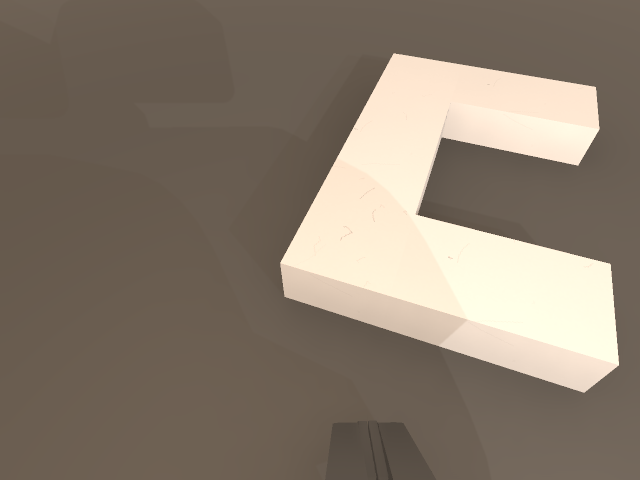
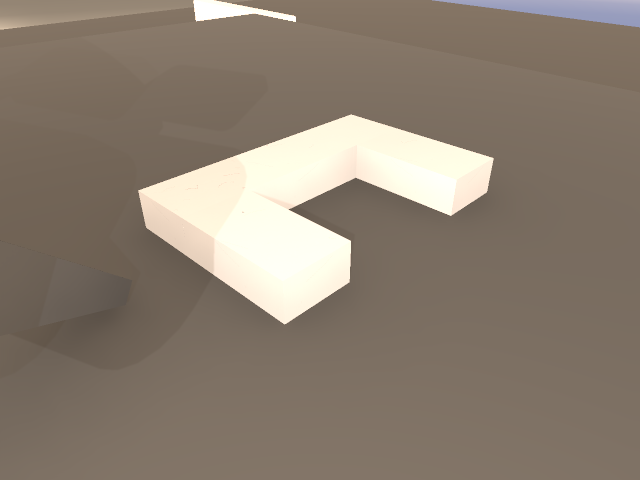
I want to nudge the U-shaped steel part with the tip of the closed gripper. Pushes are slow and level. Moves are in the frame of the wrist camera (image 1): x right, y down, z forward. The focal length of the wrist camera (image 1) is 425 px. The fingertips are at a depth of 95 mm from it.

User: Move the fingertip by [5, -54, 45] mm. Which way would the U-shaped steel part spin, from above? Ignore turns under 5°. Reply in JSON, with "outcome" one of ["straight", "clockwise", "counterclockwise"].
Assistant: {"outcome": "clockwise"}
